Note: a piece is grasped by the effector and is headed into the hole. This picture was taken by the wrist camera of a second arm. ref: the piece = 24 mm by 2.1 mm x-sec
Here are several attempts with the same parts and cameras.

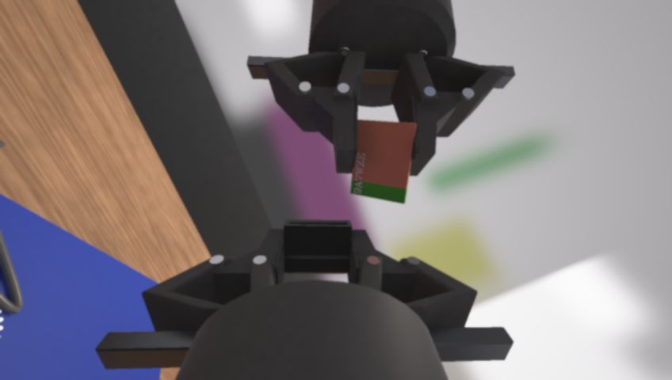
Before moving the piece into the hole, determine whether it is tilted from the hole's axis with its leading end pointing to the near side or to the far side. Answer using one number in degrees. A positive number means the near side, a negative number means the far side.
1
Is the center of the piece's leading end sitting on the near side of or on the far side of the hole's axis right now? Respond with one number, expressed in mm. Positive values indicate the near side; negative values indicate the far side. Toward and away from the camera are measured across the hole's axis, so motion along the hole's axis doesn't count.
-3
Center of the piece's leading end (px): [376, 198]
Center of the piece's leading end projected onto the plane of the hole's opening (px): [374, 223]

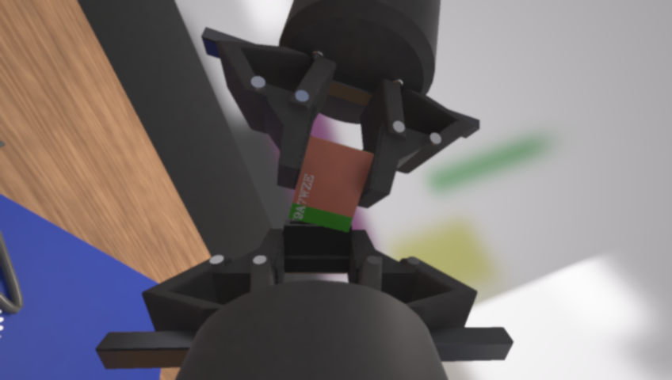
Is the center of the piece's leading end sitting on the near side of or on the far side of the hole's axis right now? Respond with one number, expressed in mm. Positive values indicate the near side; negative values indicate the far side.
11
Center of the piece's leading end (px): [318, 224]
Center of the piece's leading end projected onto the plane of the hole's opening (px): [318, 233]

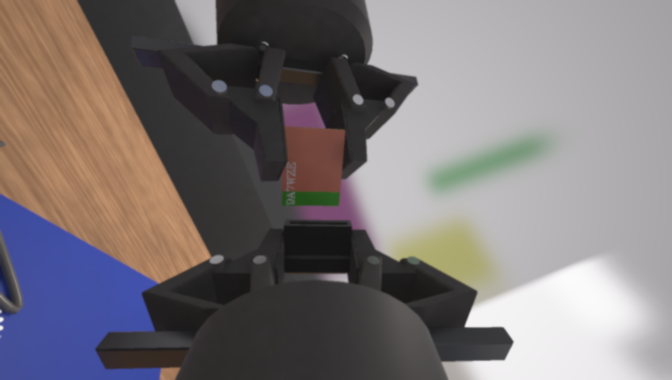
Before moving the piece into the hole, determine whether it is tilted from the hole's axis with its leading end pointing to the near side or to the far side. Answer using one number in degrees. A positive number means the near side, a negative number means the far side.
-3
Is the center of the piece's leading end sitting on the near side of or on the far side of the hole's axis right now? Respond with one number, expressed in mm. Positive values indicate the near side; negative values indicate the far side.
1
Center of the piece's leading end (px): [310, 205]
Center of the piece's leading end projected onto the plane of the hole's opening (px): [310, 223]

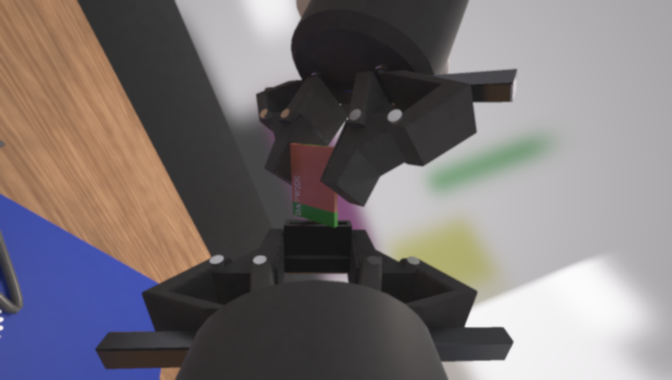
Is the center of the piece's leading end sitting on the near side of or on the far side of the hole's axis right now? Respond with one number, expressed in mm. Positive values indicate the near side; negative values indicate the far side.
1
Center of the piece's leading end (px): [314, 220]
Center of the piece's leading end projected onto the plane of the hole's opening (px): [313, 223]

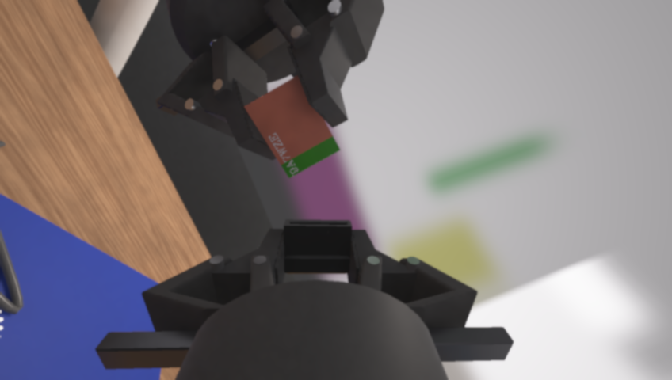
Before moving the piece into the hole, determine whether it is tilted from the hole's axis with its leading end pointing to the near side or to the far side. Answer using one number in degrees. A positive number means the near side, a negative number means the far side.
-3
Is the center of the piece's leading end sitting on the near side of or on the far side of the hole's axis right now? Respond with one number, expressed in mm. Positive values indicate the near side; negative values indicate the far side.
-1
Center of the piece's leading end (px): [314, 163]
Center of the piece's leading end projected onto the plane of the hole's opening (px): [313, 222]

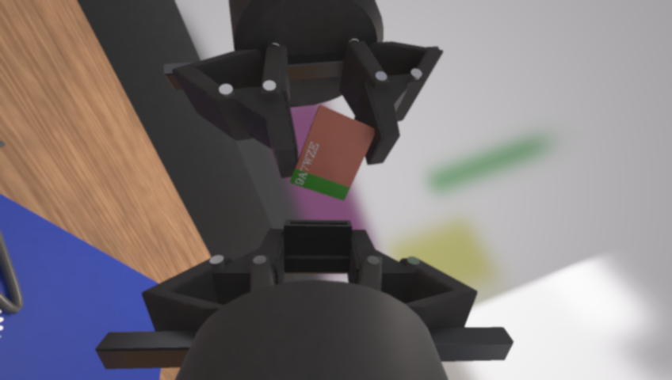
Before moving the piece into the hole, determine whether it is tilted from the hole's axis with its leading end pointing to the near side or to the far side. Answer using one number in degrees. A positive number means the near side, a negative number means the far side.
-3
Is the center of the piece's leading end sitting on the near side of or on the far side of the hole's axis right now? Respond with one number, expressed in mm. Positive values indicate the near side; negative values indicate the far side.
3
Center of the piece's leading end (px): [317, 191]
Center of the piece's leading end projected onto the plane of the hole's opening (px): [316, 225]

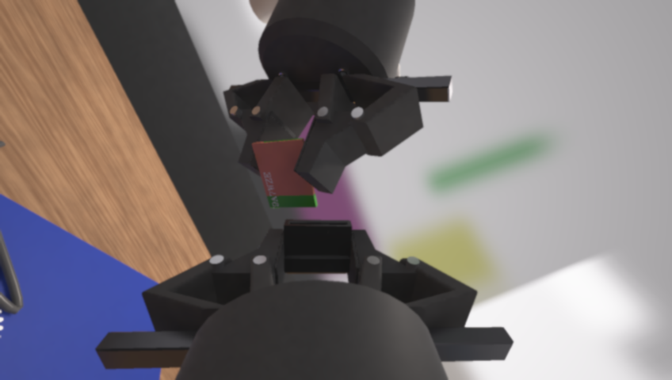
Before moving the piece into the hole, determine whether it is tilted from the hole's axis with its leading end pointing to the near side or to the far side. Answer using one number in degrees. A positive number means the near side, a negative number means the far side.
-8
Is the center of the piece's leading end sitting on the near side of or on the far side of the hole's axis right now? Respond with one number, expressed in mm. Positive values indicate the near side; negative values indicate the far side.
-13
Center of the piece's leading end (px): [293, 206]
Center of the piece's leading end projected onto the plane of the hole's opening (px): [293, 212]

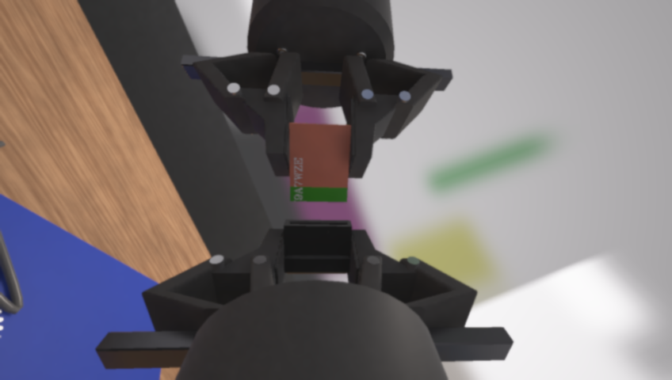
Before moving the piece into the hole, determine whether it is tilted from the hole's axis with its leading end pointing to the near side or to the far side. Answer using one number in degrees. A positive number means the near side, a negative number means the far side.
0
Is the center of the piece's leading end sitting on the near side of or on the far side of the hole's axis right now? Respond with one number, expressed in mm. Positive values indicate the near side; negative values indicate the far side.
0
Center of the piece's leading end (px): [318, 201]
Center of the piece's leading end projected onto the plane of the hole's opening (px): [318, 222]
